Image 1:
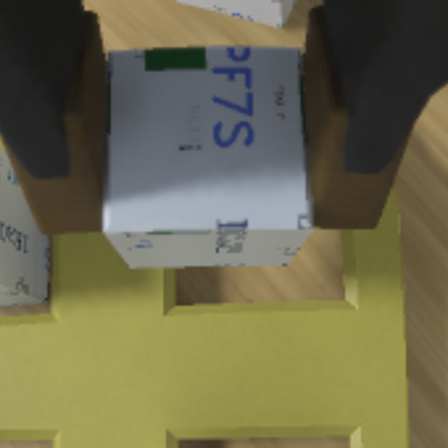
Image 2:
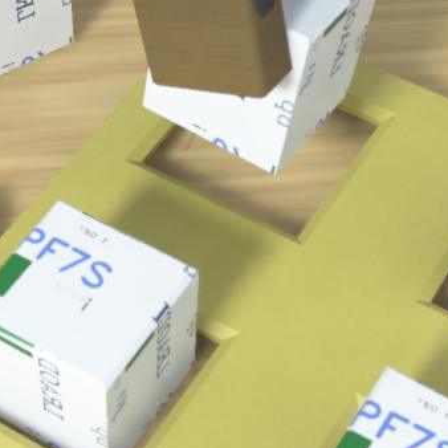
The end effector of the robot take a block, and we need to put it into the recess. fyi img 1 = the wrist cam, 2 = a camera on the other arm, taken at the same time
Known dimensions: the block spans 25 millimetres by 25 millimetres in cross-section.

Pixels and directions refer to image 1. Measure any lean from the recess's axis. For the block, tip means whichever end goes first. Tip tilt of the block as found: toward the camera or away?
As found, the tip is tilted 5° away from the camera.
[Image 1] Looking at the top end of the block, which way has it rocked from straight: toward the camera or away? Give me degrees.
Toward the camera, 5°
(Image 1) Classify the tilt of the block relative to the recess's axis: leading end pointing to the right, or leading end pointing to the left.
Left
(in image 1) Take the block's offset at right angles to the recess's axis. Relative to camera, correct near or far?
Near
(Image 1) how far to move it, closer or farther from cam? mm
closer, 2.3 mm
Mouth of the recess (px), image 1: (256, 217)
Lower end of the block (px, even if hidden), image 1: (207, 192)
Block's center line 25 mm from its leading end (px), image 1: (206, 137)
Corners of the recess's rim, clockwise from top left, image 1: (171, 147), (335, 137), (346, 298), (173, 304)
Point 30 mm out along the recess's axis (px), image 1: (241, 156)
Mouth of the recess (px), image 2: (263, 136)
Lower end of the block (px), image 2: (245, 103)
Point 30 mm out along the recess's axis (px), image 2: (276, 9)
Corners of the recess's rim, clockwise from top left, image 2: (231, 49), (382, 116), (297, 232), (140, 157)
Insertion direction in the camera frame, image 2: [0.00, 0.58, 0.82]
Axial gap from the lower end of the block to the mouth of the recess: 14.4 mm
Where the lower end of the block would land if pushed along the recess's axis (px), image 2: (241, 160)
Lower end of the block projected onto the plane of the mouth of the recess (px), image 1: (218, 217)
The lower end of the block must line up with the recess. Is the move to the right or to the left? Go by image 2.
Right
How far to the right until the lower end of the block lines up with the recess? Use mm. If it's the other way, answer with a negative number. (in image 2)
3.4
